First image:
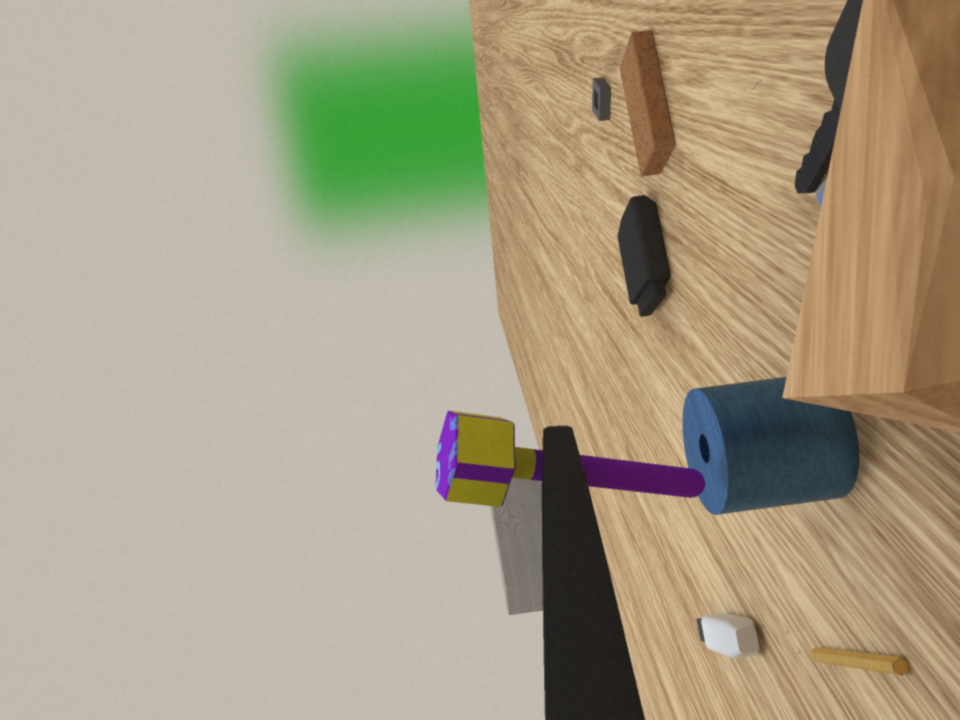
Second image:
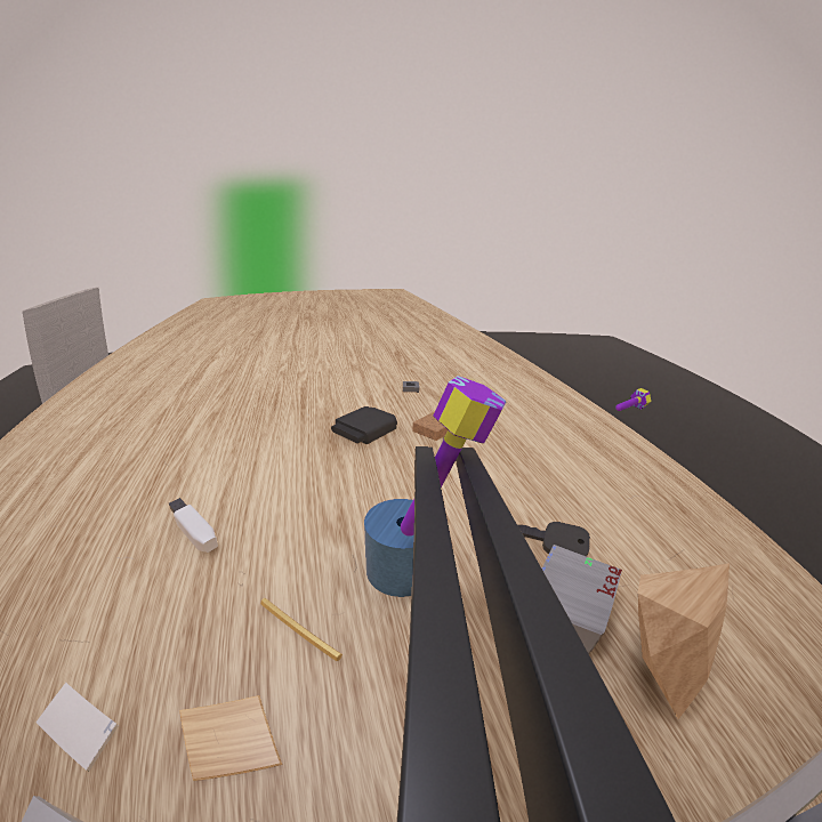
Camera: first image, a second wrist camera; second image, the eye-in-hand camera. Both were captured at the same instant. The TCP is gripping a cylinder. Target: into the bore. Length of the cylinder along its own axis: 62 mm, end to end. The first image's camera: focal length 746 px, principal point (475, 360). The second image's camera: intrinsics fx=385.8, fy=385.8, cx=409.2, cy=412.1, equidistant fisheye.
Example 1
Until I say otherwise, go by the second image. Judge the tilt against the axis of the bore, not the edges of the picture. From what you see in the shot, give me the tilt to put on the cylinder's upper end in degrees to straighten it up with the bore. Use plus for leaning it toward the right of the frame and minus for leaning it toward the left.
-19°
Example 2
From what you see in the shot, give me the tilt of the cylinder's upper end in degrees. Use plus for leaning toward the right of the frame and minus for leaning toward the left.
19°
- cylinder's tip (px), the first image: (702, 484)
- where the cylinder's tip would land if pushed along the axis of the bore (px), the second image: (405, 541)
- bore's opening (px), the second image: (405, 522)
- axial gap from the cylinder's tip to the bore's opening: 4 mm
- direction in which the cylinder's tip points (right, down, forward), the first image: [0.96, 0.14, 0.23]
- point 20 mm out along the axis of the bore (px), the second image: (407, 482)
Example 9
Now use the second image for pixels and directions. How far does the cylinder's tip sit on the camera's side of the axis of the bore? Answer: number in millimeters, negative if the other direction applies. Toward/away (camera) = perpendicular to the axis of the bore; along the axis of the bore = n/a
11
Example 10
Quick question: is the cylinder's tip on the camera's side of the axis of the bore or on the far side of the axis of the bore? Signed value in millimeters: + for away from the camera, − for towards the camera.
-11
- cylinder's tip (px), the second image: (406, 533)
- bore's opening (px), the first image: (704, 448)
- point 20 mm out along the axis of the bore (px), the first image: (624, 459)
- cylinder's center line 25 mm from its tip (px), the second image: (432, 483)
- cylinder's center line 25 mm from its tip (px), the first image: (603, 472)
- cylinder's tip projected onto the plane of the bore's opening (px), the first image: (721, 482)
